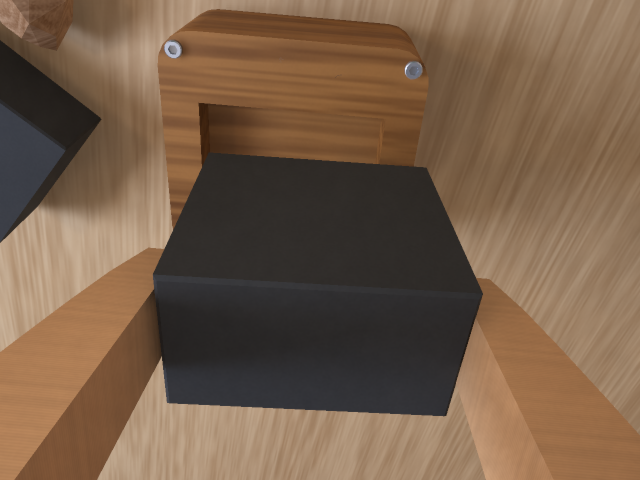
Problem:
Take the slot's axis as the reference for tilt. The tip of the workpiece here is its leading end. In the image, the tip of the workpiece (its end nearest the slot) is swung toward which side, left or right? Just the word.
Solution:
left
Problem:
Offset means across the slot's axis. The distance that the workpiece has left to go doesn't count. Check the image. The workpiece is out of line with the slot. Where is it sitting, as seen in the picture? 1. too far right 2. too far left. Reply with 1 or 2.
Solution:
1
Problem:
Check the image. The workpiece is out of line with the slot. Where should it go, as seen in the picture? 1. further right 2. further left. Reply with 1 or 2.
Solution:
2
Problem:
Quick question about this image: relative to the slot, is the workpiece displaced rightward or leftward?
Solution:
It's displaced rightward.
